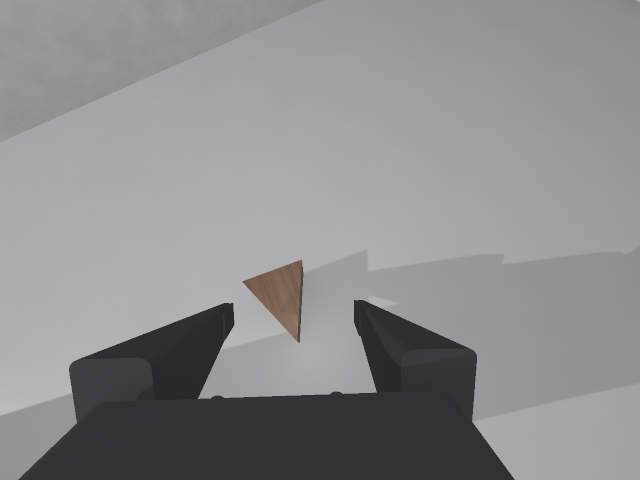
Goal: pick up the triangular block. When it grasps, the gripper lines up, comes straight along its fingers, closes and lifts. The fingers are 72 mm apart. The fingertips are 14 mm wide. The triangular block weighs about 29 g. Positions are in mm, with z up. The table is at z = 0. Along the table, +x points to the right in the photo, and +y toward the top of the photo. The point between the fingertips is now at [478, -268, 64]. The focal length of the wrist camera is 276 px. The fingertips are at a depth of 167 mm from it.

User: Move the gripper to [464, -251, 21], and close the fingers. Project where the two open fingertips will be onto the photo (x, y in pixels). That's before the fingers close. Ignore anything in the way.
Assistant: [232, 298] and [326, 296]

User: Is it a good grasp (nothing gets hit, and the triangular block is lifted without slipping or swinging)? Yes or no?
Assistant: Yes

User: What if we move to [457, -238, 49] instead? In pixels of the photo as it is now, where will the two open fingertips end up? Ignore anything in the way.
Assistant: [212, 271] and [317, 269]

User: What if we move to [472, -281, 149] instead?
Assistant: [132, 323] and [374, 317]
